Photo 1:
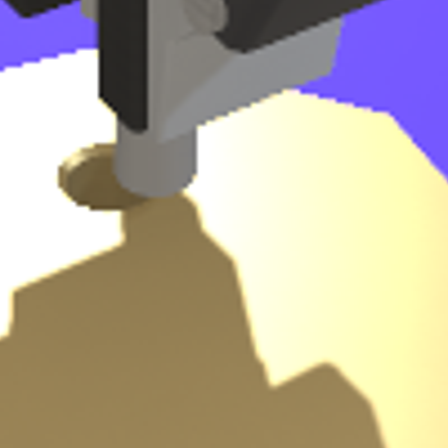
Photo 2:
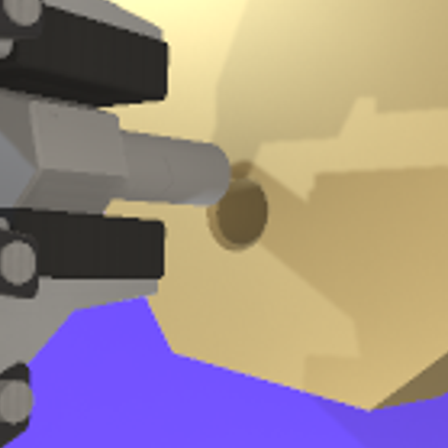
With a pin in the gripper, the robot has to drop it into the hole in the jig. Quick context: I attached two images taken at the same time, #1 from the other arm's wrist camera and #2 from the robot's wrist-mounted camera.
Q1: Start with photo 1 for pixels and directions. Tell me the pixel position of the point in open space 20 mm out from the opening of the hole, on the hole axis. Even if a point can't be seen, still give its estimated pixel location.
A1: [107, 42]
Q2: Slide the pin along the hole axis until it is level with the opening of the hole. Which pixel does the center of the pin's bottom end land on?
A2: [155, 192]
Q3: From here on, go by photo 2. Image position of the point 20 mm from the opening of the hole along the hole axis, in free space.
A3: [143, 200]
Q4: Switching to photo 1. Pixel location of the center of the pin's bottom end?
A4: [155, 173]
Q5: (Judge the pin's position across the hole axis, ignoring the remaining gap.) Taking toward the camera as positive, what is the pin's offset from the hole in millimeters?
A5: 3.0 mm
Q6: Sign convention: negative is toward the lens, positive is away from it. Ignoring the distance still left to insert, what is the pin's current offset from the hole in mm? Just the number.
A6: -3.0
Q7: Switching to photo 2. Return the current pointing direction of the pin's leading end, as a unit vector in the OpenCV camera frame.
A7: [0.53, -0.02, 0.85]
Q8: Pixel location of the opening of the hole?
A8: [237, 211]
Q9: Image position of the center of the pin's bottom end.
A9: [209, 174]
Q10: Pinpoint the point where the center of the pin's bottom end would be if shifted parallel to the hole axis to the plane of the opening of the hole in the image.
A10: [222, 176]
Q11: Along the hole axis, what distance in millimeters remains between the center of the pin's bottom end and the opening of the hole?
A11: 3.1 mm
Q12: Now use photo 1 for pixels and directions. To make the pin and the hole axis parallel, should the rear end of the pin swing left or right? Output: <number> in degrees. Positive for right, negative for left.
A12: 1
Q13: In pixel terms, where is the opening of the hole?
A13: [108, 176]
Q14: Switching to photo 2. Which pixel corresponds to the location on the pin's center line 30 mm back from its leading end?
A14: [50, 157]
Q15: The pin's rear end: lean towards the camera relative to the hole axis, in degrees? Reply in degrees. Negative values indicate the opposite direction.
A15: 0
